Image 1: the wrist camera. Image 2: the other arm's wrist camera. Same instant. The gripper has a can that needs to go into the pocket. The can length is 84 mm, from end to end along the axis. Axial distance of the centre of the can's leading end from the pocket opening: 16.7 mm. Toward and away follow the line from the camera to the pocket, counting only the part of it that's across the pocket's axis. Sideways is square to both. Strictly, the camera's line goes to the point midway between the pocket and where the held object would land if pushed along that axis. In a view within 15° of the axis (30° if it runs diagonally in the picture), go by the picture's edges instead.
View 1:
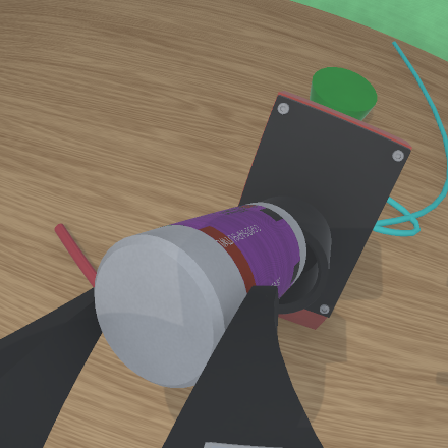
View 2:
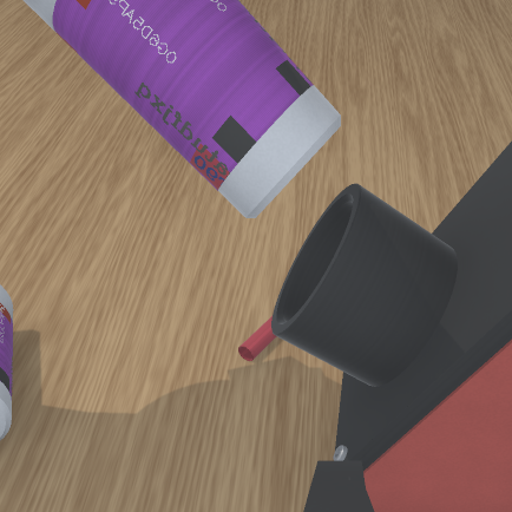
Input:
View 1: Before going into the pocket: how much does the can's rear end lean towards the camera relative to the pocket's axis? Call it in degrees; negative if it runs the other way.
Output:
+9
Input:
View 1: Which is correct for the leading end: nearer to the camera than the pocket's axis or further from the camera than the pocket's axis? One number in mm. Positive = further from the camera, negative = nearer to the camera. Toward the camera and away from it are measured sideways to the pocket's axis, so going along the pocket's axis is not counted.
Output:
-17.2
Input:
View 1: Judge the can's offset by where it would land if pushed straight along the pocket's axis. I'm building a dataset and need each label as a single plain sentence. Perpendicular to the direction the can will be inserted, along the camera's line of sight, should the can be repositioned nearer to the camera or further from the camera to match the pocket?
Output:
It should be repositioned further from the camera.
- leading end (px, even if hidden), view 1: (262, 248)
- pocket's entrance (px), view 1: (274, 269)
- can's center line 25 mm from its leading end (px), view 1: (239, 261)
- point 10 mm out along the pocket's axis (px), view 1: (271, 279)
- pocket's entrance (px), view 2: (312, 259)
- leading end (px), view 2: (297, 172)
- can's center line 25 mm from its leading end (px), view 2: (232, 104)
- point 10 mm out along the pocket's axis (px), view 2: (284, 242)
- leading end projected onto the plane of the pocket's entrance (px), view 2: (344, 203)
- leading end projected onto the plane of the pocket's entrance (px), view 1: (269, 233)
